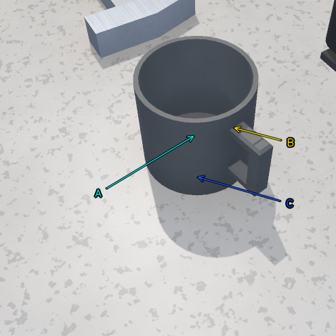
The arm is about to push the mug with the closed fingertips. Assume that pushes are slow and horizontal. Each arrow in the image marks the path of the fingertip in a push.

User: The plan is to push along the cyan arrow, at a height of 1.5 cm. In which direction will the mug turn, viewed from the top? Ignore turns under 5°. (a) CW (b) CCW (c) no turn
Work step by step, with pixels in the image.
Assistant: The push goes from (106, 188) to (193, 136).
In the image, it goes mostly right.
The center of mass is at (202, 127). Projected to the push's height, it's at (202, 143).
The push's line passes above the center of mass.
Pushing right, above the center of mass, turns it clockwise.
Answer: a
